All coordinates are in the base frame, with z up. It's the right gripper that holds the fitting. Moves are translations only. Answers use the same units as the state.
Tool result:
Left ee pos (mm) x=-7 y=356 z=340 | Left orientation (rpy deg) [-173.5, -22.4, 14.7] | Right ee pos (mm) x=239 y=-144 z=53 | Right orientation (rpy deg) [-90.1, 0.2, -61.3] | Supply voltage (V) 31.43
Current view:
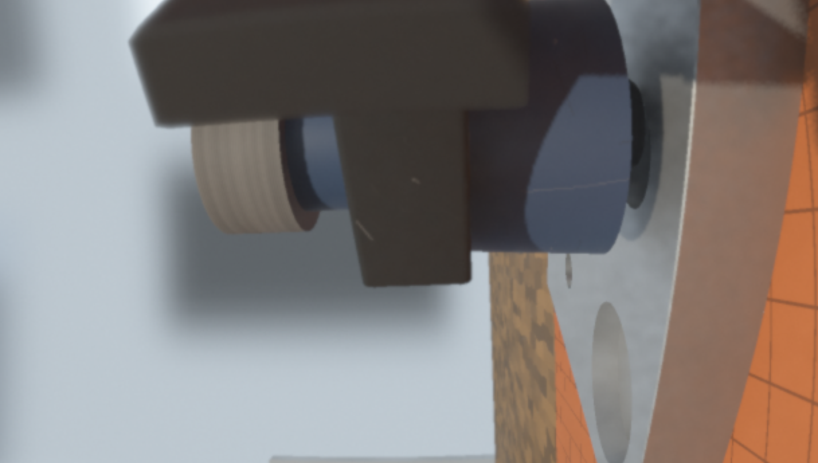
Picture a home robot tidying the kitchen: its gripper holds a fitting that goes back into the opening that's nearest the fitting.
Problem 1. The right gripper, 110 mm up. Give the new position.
x=239 y=-144 z=163
